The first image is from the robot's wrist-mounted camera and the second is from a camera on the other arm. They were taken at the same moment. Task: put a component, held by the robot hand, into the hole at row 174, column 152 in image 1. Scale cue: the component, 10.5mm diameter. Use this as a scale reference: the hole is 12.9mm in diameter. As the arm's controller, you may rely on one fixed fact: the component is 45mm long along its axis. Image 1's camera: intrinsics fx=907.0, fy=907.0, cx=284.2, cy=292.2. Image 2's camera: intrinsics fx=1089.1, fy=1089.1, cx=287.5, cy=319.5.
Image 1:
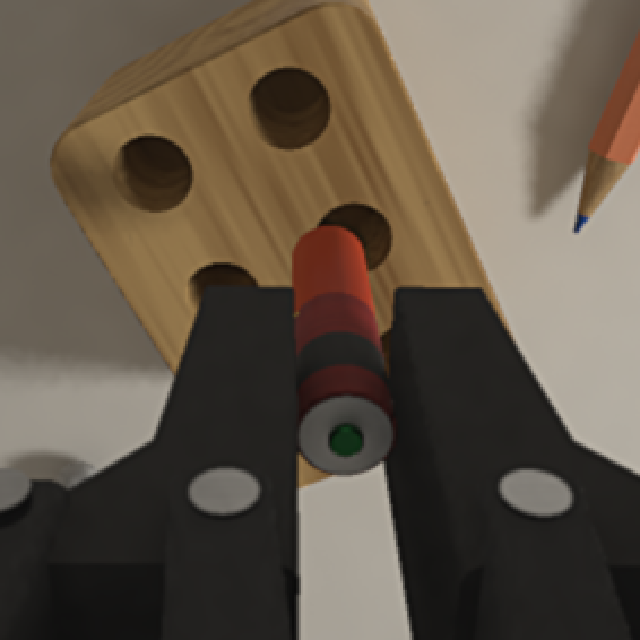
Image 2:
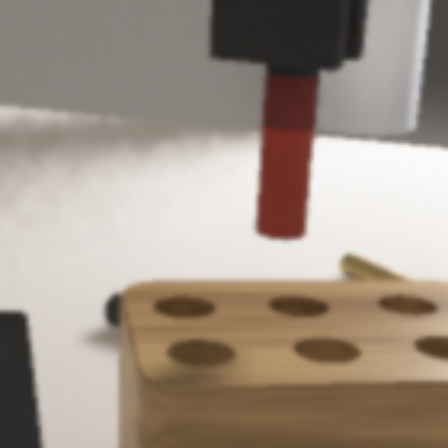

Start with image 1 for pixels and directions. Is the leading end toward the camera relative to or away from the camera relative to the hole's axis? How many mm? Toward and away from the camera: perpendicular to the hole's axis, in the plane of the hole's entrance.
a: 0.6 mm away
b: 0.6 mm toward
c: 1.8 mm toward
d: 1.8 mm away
d

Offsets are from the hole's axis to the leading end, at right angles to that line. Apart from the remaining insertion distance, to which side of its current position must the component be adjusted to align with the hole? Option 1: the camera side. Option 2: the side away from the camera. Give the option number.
1

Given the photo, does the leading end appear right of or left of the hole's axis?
right

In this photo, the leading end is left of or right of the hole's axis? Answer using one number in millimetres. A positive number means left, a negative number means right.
-28.1
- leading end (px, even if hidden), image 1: x=327, y=258
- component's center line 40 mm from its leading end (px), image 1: x=343, y=414
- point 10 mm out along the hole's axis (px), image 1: x=142, y=196
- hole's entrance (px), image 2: x=201, y=352
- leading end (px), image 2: x=280, y=234
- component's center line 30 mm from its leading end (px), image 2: x=291, y=82
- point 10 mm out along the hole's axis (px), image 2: x=203, y=301
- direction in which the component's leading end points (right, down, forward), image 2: [-0.08, 0.94, 0.34]
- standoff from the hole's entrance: 16.3 mm
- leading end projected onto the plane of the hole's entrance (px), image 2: x=274, y=310
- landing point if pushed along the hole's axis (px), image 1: x=325, y=216
